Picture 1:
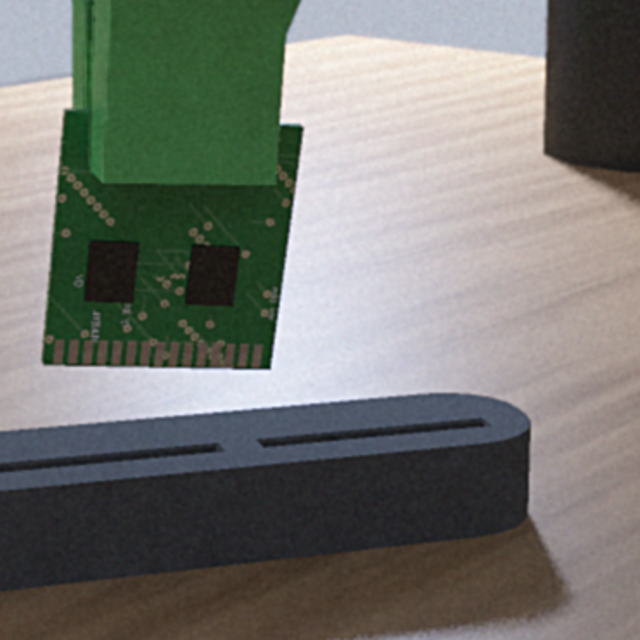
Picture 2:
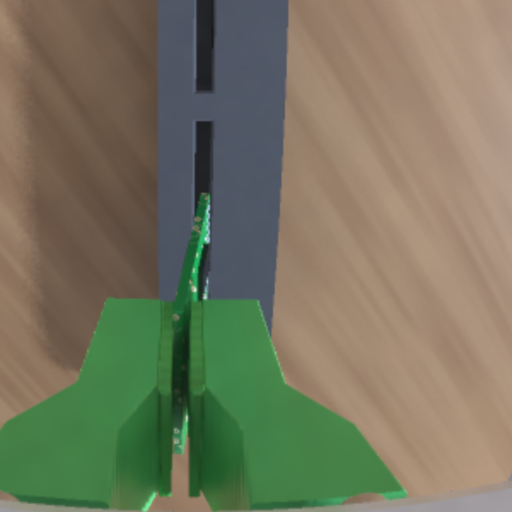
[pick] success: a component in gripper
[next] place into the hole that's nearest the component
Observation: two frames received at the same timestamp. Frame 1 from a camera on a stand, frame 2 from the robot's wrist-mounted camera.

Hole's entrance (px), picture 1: [99, 458]
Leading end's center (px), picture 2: [204, 263]
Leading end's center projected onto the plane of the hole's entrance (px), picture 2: [202, 236]
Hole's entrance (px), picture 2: [202, 199]
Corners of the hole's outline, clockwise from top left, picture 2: [195, 122], [211, 122], [208, 269], [193, 269]
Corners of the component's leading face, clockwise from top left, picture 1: [40, 361], [268, 366], [271, 371], [42, 366]
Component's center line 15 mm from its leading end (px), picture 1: [169, 265]

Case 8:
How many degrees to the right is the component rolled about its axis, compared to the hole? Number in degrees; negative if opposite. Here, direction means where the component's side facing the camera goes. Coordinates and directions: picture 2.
0.0
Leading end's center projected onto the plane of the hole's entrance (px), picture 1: [160, 452]

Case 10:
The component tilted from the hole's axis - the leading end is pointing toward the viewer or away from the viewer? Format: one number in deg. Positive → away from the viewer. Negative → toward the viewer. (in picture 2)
-5.6

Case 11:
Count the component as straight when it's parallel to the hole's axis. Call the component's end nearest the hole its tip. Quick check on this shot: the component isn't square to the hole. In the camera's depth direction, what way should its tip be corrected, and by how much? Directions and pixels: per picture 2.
Away from the camera, 5.6°

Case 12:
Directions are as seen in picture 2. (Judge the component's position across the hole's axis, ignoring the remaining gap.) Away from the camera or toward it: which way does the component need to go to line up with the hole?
toward

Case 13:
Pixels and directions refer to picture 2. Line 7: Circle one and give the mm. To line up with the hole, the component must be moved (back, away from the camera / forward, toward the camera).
Forward, toward the camera, 8.7 mm

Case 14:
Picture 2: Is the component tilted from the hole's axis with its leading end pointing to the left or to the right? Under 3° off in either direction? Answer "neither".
Right

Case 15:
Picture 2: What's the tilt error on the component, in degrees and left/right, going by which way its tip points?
8.1° right
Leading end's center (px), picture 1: [157, 366]
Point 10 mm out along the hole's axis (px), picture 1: [97, 390]
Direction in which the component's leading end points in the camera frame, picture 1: [-0.16, 0.90, 0.40]
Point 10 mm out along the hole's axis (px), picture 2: [203, 219]

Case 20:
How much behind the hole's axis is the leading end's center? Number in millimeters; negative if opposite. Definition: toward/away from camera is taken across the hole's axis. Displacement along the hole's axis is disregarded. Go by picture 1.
+1.9

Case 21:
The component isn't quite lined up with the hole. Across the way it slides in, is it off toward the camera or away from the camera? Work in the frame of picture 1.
away
